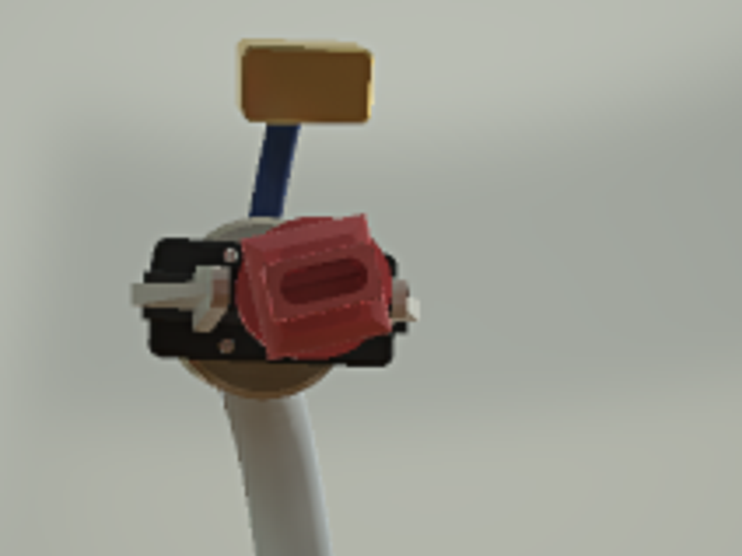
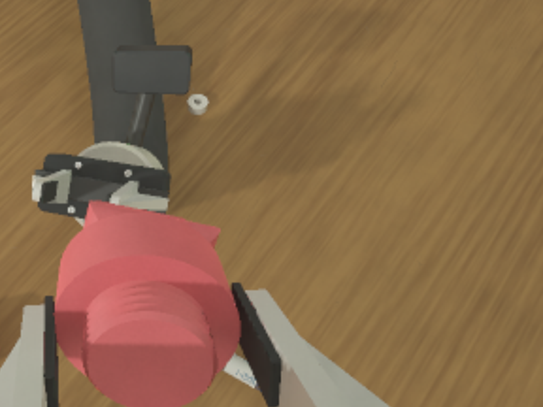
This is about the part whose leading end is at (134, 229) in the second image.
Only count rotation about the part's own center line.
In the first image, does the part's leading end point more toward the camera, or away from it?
toward

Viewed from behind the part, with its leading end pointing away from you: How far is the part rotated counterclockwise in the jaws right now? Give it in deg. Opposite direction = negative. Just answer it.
-16
